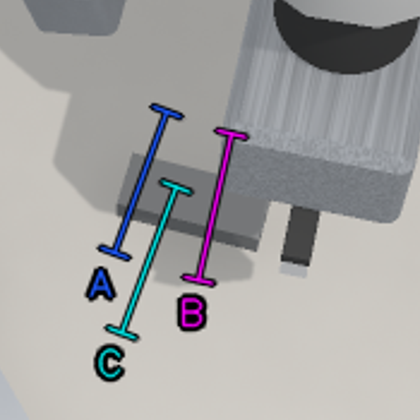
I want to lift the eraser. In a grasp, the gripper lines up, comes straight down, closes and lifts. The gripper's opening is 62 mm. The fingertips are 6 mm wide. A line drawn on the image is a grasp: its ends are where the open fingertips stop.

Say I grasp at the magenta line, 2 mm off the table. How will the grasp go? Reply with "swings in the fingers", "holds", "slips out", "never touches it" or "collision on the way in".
holds
